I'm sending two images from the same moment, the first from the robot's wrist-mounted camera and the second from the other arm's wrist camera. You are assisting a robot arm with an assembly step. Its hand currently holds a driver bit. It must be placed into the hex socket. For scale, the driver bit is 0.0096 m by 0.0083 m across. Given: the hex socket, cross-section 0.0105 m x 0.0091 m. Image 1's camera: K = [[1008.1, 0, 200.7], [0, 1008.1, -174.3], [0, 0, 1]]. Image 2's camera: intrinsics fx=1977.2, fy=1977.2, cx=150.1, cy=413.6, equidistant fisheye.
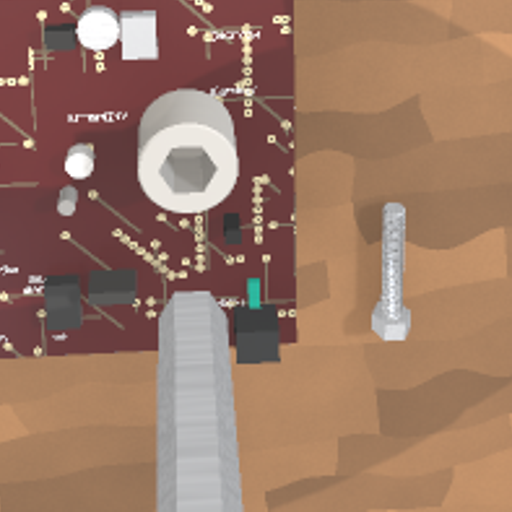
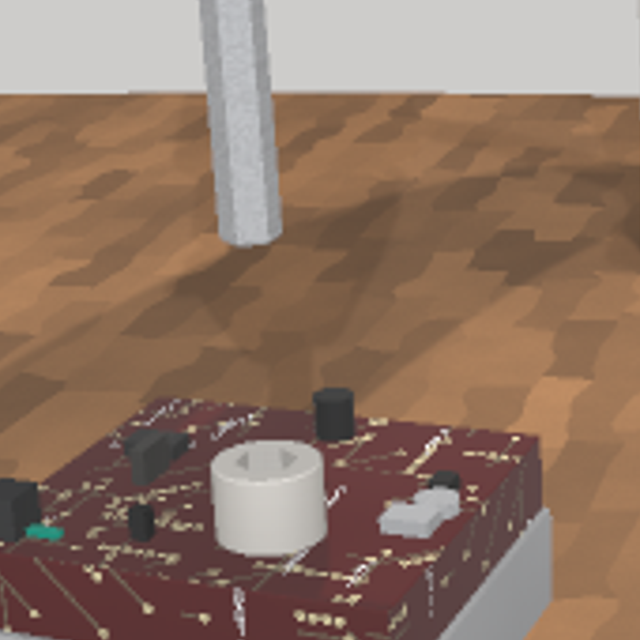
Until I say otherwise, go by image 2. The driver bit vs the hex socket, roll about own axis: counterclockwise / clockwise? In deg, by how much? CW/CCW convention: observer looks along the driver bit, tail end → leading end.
0°

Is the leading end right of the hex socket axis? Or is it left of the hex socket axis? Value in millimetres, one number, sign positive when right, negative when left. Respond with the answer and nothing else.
0.3

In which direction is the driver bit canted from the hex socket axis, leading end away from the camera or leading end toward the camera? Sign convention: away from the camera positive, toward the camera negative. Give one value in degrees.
0
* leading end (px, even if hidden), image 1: (192, 314)
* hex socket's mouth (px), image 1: (187, 170)
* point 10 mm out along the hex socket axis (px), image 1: (189, 204)
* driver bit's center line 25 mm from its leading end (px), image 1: (198, 465)
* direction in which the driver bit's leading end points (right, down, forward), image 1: [-0.04, -0.24, 0.97]
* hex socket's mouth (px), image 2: (266, 460)
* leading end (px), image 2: (251, 239)
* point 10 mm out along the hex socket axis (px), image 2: (261, 401)
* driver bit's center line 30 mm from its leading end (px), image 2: (235, 45)
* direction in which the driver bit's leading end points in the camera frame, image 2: [0.09, 0.93, 0.35]
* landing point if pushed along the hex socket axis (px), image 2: (268, 459)
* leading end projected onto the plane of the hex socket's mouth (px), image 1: (186, 169)
